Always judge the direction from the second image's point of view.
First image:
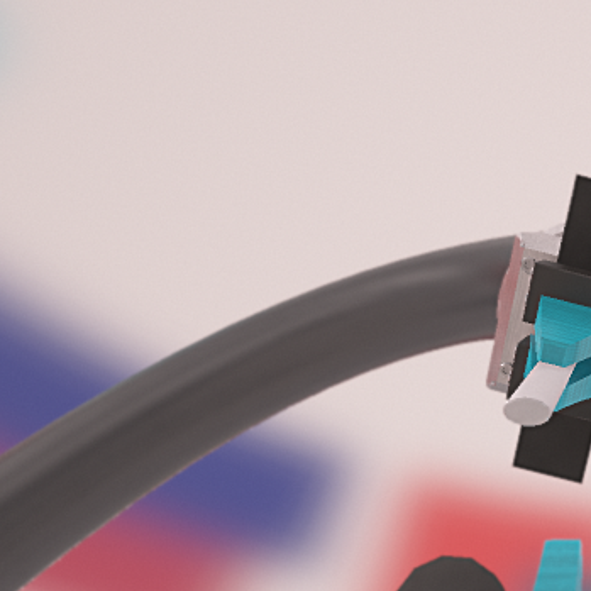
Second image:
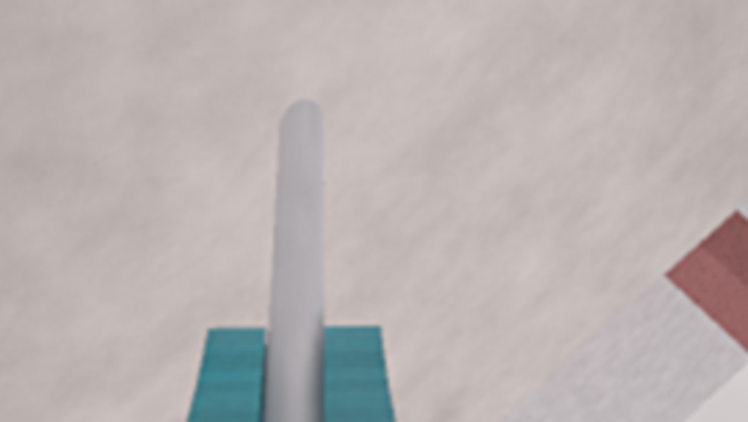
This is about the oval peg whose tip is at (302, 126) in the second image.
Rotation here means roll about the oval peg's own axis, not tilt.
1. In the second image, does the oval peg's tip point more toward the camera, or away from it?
Away
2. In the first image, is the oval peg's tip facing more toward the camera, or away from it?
Toward
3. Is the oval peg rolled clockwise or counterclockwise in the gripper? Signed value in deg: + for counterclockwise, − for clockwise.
-10
